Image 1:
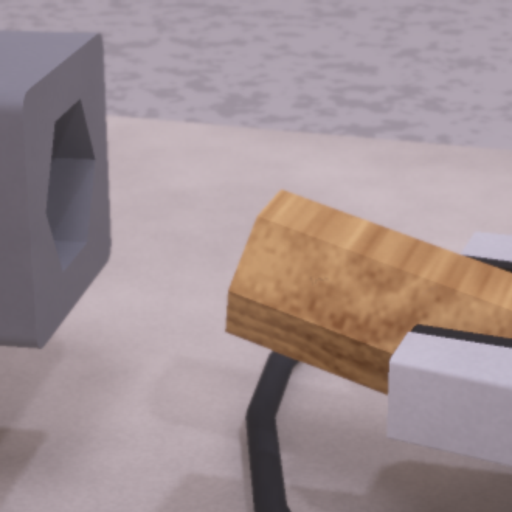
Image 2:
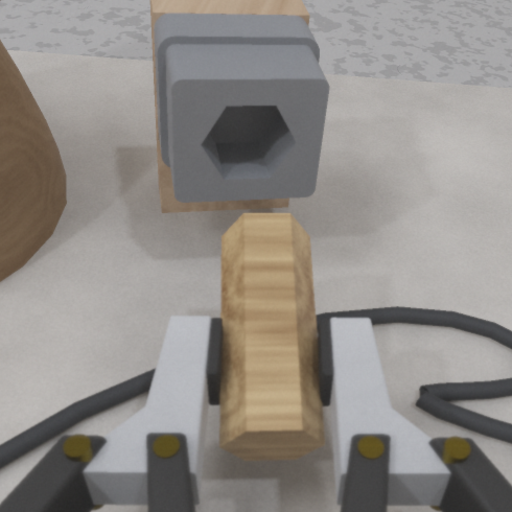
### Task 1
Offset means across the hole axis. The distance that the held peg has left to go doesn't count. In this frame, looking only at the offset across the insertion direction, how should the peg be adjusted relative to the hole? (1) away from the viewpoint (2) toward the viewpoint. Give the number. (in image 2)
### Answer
2
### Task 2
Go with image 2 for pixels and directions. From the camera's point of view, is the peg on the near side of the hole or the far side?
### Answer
The far side.
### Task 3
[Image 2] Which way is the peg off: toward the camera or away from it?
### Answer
Away from the camera, 9.4 mm.
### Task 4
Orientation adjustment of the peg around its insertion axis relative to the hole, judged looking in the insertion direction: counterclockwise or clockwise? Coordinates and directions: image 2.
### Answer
clockwise
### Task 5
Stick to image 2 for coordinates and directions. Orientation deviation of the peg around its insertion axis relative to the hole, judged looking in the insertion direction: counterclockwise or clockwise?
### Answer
counterclockwise
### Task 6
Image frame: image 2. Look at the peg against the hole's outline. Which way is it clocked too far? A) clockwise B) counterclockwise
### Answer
B
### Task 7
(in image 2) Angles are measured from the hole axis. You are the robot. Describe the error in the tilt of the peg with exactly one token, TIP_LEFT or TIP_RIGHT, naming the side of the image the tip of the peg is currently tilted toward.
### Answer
TIP_RIGHT
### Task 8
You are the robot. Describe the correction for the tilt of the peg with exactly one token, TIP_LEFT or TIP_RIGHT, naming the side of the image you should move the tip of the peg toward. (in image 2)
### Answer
TIP_LEFT
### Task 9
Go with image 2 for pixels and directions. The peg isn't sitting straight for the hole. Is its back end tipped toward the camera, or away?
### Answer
Away
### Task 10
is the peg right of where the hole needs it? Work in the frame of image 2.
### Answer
no
